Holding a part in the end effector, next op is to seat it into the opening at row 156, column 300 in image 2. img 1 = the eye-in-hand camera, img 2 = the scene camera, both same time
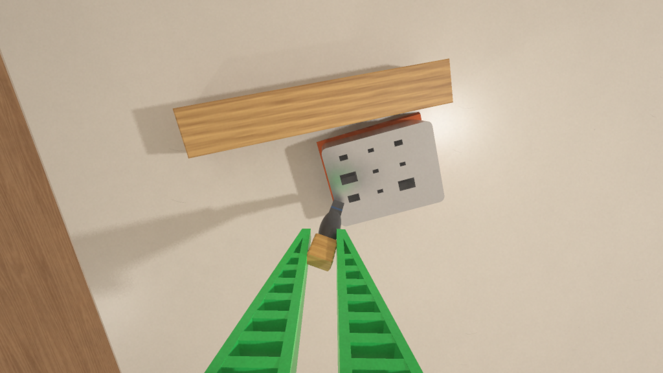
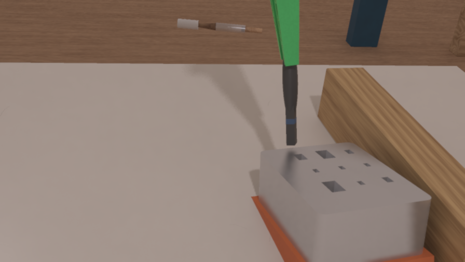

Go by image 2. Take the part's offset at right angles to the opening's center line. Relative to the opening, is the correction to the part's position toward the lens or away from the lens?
Toward the lens
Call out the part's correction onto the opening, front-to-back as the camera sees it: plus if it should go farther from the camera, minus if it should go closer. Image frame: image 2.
-8.7 mm
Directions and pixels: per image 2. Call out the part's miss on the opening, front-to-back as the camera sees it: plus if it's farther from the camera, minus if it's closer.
+8.7 mm
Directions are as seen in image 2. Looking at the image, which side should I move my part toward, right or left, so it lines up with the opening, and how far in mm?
Right, 4.3 mm
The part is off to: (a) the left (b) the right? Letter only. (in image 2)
a
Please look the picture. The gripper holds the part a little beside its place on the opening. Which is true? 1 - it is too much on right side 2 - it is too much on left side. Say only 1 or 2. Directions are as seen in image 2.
2
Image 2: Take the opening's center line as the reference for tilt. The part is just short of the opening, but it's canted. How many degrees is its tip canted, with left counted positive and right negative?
-5°
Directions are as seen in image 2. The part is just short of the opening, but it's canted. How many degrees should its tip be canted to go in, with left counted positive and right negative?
+5°
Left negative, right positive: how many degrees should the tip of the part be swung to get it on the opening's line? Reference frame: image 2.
-5°
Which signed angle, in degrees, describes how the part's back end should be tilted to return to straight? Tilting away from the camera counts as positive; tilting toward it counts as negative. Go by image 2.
-9°
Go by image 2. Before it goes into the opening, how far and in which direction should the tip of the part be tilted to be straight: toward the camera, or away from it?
9° away from the camera
